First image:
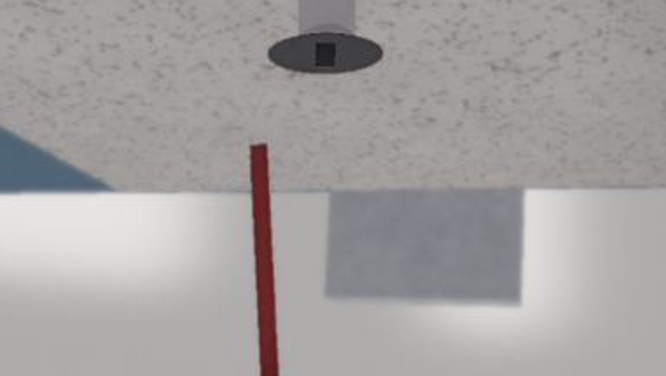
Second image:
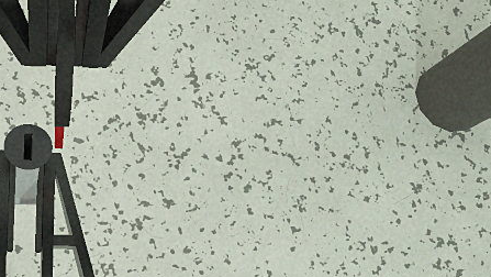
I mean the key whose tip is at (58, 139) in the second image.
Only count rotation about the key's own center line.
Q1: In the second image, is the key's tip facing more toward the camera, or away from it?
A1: Away
